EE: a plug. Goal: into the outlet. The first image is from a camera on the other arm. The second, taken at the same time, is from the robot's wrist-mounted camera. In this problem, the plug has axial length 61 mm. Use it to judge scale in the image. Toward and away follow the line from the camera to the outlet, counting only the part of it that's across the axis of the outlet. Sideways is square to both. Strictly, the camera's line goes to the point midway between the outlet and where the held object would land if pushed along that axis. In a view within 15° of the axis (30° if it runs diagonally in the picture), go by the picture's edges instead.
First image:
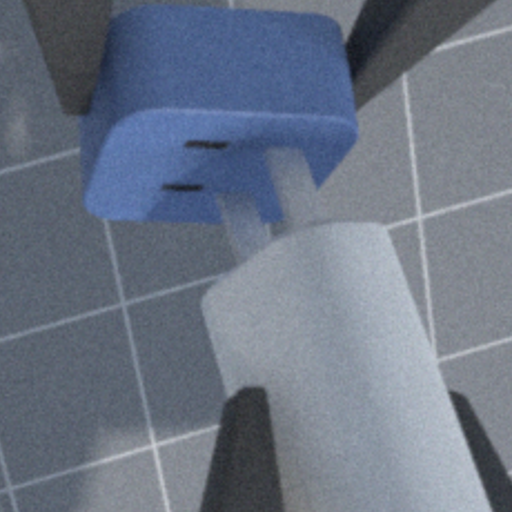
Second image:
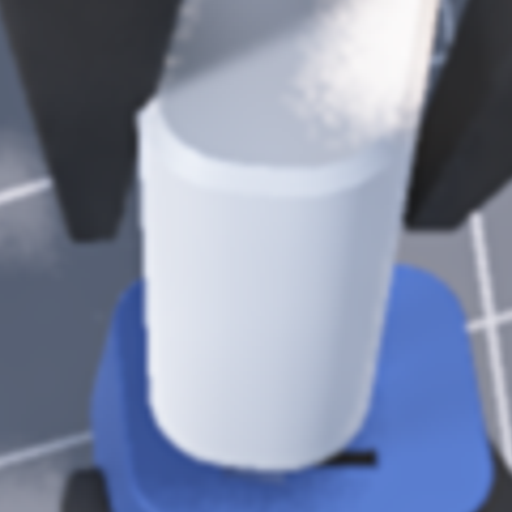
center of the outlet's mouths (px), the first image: (194, 167)
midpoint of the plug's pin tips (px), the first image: (256, 171)
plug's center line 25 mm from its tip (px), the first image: (304, 315)
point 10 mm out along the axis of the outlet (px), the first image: (199, 222)
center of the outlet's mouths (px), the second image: (337, 406)
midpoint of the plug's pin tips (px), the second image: (263, 422)
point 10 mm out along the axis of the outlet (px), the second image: (362, 357)
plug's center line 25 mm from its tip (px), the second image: (272, 290)
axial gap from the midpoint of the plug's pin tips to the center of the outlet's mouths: 2.3 mm
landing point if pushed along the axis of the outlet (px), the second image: (258, 433)
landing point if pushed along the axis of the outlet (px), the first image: (255, 158)
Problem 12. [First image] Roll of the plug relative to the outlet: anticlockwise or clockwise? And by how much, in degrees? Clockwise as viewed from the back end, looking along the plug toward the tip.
clockwise, 15°
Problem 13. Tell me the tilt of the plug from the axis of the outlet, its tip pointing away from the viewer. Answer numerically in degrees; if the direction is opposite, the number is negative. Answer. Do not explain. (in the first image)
-4
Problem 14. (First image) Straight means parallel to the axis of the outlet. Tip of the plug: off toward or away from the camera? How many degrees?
Toward, 4°
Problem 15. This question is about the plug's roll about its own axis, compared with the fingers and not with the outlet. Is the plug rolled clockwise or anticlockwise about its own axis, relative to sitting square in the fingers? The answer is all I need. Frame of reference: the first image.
clockwise
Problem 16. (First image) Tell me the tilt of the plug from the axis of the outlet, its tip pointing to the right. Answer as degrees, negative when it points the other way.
-10
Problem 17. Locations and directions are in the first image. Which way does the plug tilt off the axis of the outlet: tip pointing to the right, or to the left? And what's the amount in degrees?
left, 10°
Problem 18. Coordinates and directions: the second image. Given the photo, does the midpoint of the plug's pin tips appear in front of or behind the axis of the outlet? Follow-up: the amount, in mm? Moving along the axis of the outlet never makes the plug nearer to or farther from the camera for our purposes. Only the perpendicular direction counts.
in front, 7.0 mm
